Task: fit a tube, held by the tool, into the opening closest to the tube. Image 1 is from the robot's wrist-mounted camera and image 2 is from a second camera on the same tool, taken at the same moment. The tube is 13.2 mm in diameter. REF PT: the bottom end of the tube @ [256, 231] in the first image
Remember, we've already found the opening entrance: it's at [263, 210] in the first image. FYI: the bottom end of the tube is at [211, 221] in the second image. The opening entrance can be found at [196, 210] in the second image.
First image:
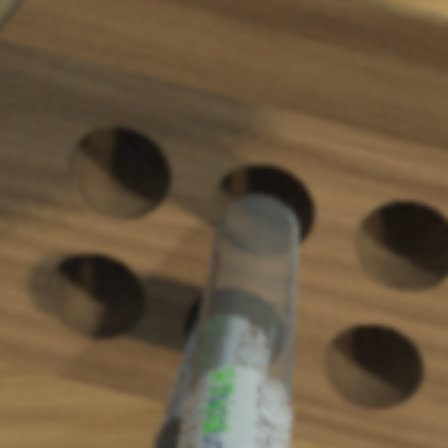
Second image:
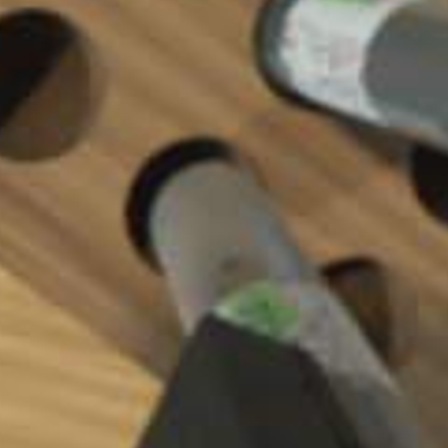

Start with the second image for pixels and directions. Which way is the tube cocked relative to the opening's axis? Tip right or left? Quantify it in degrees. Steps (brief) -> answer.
Tip at [211, 221]
30 mm back along its center line: [243, 286]
If it were straight, that would be at [288, 277]
The difference has a component of 43.5 px left
At about 10.25 px/mm, that's 43.5 / 10.25 = 4.2 mm
Its rear end leans asin(4.2 / 30) = 8° that way, so its tip points right
So: Right, 8 deg
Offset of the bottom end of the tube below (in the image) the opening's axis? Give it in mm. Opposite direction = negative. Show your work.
Tip at [211, 221], opening at [196, 210]
Gap along the axis ≈ 7.1 mm
Pushed straight in, it lands at [195, 210]
Its miss has a component of 0.4 px up in the image
Scale that way ≈ 8.83 px/mm
Offset = 0.4 / 8.83 = 0.0 mm
So: 0.0
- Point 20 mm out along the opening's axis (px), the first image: [242, 274]
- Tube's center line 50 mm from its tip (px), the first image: [240, 396]
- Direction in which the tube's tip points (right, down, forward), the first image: [-0.01, -0.31, 0.95]
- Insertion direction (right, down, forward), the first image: [0.11, -0.38, 0.92]
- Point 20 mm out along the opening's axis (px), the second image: [242, 243]
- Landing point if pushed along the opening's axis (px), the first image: [264, 210]
